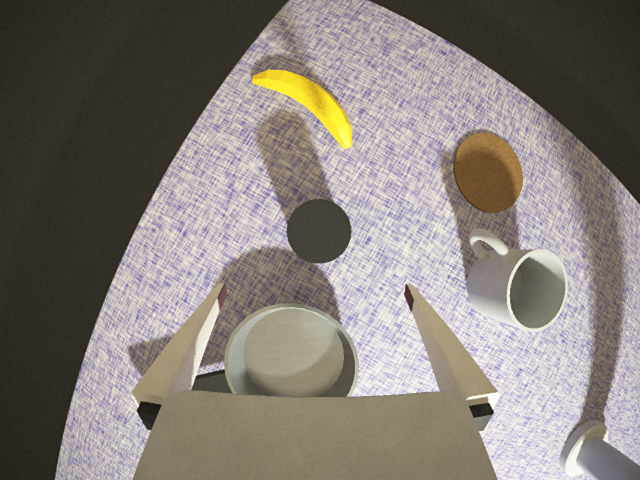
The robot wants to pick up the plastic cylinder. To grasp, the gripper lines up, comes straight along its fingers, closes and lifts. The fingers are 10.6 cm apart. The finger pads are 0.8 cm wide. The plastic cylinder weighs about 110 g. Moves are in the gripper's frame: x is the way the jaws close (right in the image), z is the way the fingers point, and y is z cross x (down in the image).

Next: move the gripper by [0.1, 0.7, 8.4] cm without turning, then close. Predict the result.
It's held firmly, and lifts cleanly.

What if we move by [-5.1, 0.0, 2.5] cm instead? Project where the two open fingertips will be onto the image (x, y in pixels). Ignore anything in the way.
[166, 266] and [319, 269]

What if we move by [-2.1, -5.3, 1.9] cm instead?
[192, 192] and [372, 192]

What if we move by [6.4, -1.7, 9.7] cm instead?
[328, 209] and [449, 211]

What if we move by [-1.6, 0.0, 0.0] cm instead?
[201, 287] and [378, 289]
